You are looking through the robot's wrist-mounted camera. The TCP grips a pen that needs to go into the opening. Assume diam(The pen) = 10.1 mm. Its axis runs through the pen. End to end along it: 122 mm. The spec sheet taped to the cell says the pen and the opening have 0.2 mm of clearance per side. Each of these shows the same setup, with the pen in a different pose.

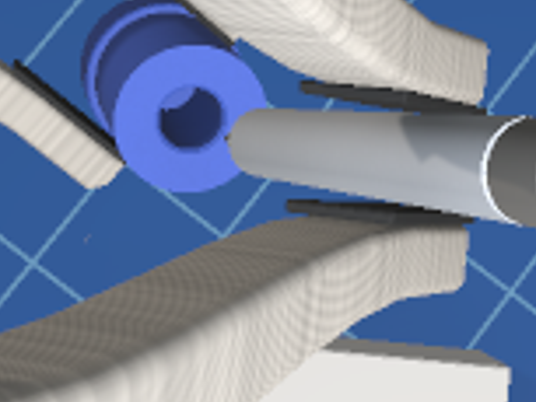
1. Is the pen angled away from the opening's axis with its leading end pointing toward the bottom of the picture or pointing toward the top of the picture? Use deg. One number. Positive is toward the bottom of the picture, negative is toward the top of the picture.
14
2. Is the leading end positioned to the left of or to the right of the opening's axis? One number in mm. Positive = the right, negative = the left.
3.9

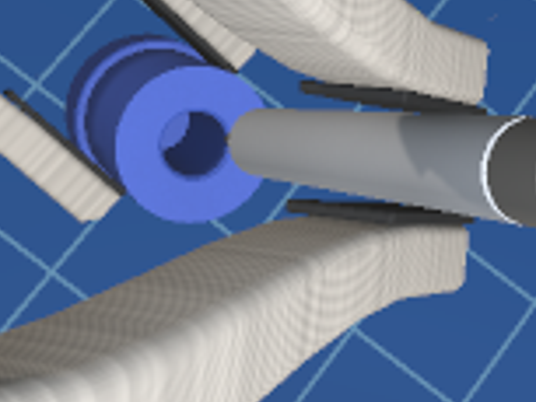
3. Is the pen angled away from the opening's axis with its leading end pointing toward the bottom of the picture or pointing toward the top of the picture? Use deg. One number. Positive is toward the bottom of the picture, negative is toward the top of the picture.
7
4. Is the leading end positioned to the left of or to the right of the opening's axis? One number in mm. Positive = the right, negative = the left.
4.9
